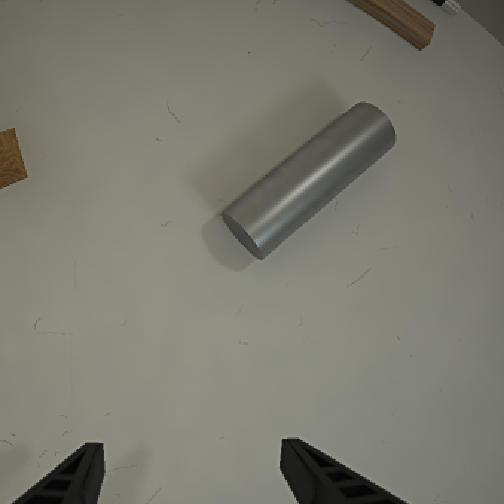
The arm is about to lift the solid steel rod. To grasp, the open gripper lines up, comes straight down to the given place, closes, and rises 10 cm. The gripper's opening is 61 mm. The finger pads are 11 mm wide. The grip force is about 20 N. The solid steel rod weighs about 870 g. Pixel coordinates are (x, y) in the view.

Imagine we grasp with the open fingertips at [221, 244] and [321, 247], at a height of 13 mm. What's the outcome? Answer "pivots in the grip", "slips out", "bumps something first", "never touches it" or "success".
slips out
